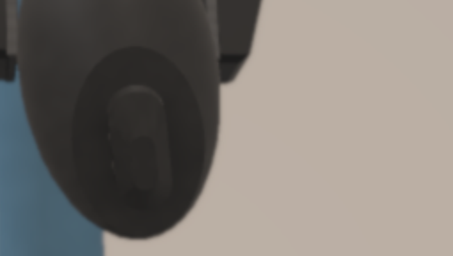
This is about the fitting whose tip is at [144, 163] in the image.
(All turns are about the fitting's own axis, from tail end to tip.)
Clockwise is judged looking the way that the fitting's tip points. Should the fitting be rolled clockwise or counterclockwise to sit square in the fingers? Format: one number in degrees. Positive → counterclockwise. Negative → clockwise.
10.4
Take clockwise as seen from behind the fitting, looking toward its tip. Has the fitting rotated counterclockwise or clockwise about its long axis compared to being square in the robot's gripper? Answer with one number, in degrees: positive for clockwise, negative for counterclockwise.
10.4
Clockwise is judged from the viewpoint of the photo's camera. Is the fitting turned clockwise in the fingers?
no
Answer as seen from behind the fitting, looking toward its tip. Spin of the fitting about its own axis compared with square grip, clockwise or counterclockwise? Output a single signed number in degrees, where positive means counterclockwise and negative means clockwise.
-10.4
